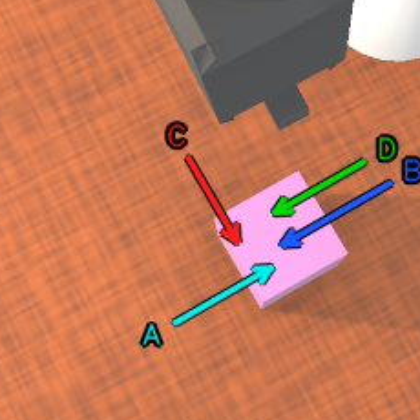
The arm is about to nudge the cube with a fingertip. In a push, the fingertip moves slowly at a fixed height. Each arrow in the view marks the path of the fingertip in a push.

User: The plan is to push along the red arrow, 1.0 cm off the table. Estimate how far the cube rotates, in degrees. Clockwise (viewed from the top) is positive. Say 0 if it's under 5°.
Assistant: -36
